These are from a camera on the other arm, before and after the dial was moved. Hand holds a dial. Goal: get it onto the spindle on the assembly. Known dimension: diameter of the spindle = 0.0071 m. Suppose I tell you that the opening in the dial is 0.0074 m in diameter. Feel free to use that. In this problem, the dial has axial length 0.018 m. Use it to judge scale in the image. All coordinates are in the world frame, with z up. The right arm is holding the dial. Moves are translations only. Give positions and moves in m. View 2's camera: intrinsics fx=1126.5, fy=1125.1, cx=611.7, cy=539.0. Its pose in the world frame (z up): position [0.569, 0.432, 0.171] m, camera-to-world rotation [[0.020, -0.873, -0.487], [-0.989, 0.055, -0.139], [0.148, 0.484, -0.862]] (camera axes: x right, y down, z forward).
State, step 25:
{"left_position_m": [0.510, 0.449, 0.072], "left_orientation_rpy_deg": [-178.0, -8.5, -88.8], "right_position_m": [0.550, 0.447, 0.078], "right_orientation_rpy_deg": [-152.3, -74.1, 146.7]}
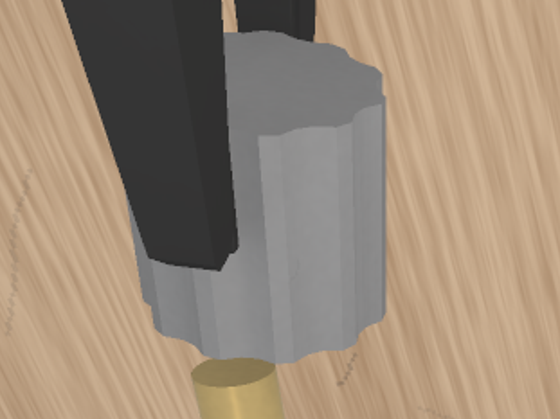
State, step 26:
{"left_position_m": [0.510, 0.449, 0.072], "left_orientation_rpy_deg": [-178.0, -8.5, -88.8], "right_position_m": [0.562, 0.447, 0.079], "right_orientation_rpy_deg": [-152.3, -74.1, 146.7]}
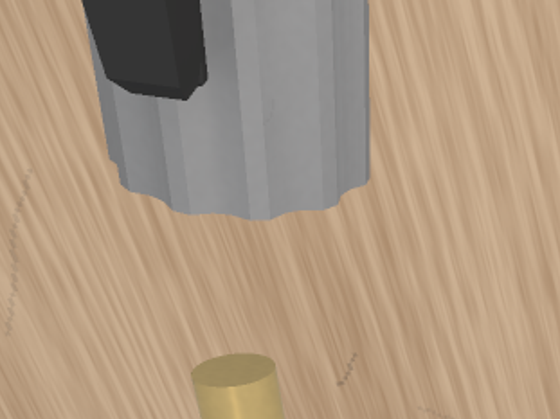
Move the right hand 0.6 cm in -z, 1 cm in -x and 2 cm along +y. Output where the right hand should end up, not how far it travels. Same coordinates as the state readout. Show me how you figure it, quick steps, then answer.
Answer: Now at [0.562, 0.447, 0.079]
Move by [-0.010, 0.020, -0.006]
x: 0.562 - 0.010 = 0.552
y: 0.447 + 0.020 = 0.467
z: 0.079 - 0.006 = 0.073
Answer: [0.552, 0.467, 0.073]
